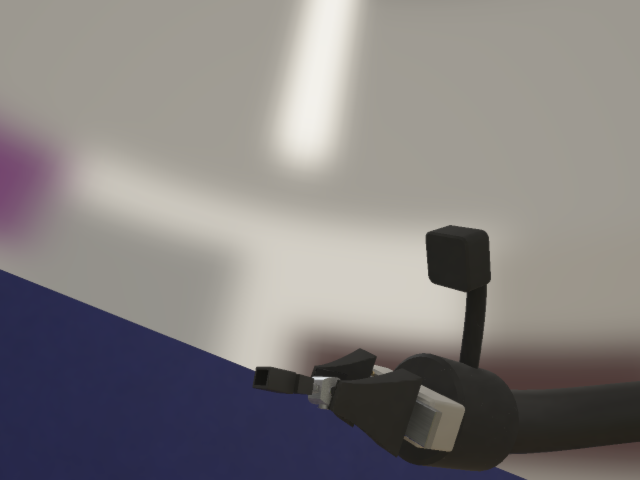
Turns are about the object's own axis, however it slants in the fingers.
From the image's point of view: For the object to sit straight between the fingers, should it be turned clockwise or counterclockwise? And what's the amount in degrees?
Clockwise, 18°
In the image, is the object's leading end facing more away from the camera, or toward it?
Toward
